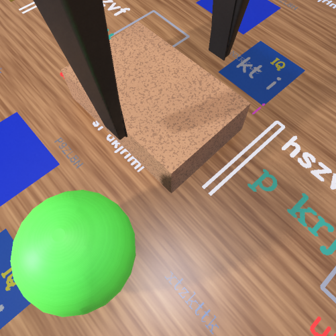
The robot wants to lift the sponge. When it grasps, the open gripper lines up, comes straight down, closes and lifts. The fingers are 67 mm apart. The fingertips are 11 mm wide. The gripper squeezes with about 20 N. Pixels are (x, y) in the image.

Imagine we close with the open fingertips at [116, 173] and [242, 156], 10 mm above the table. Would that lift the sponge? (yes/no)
no
